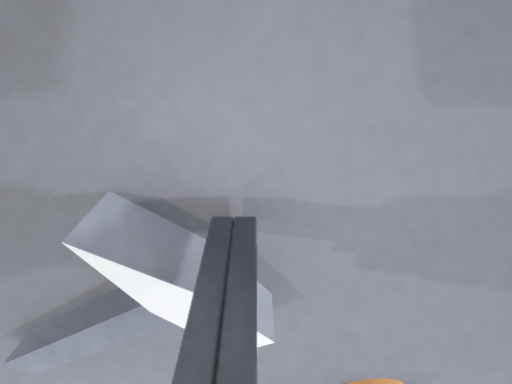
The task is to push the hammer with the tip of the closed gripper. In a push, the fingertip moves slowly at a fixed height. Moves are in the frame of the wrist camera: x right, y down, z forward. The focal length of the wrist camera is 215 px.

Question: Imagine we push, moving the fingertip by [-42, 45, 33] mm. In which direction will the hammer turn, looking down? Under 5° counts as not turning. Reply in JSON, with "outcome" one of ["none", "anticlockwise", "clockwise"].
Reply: {"outcome": "anticlockwise"}

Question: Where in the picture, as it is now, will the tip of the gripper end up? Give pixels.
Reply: [172, 297]

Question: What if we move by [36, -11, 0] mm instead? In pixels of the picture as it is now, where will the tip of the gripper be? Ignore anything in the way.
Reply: [313, 210]
